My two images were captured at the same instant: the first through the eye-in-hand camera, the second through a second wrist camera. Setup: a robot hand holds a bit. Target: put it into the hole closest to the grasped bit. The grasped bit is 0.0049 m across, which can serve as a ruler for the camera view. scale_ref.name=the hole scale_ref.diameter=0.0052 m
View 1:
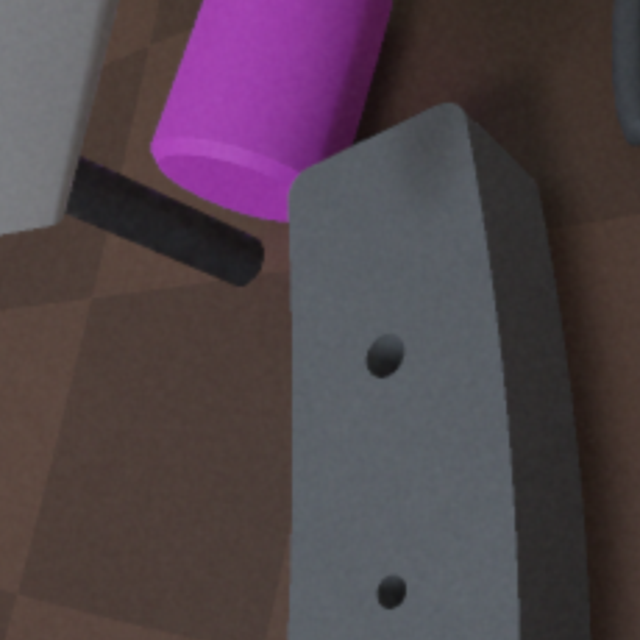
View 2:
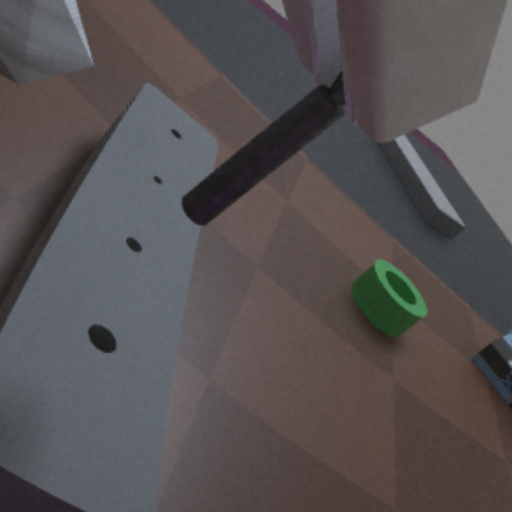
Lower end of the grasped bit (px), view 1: [249, 263]
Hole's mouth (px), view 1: [385, 355]
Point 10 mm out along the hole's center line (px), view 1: [334, 326]
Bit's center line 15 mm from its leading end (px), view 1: [118, 204]
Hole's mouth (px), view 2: [102, 338]
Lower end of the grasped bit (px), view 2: [192, 212]
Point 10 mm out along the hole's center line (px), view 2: [136, 302]
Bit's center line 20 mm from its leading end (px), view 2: [306, 120]
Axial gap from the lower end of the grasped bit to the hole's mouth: 27.4 mm
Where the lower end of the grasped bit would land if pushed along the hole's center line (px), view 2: [89, 326]
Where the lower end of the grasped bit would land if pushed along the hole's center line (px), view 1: [405, 355]
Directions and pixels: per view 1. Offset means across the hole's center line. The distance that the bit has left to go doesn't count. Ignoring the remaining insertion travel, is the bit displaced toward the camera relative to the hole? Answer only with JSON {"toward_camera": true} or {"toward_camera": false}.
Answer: {"toward_camera": true}
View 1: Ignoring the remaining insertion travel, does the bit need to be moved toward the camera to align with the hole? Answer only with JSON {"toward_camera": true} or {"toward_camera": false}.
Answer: {"toward_camera": false}
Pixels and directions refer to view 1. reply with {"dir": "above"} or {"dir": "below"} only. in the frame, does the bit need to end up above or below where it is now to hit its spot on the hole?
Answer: {"dir": "below"}
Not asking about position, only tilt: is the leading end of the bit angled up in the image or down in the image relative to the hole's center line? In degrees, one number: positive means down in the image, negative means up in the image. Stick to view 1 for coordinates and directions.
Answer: -5
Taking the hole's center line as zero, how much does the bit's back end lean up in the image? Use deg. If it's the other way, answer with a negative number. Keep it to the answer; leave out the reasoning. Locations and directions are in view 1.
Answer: -5
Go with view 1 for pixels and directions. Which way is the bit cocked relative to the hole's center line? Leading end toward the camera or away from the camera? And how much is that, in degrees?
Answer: Toward, 5°
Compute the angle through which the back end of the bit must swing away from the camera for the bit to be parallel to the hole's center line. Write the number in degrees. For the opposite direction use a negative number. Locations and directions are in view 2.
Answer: -2
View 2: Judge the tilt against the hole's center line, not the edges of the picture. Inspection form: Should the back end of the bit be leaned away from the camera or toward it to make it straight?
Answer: The back end should be leaned 2° toward the camera.
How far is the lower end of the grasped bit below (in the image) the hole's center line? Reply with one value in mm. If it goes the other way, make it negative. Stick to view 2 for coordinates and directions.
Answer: -2.8
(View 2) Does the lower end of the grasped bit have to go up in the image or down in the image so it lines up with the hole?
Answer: Down
